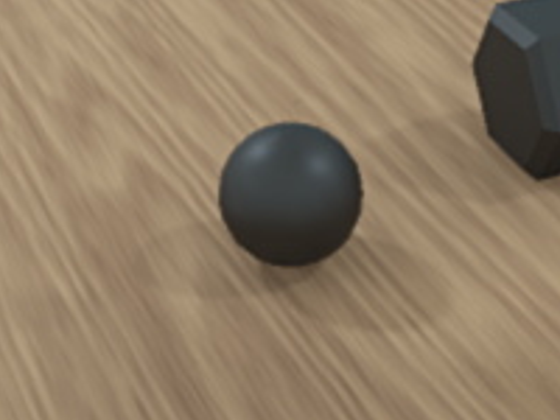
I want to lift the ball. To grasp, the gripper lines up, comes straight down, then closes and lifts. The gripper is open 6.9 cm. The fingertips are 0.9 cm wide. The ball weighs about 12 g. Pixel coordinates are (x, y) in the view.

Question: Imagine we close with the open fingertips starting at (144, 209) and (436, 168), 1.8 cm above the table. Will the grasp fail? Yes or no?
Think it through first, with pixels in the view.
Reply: Way in: clear.
The fingers overlap it by 1.6 cm from their tips.
Width at the pads: 3.3 cm
Once gripped, the pads press on it about 10° from head-on.
Weight: about 12 g
Center of mass: (290, 194), 0.1 cm horizontally from the middle of where it's gripped
The pads can hold that.
Answer: No
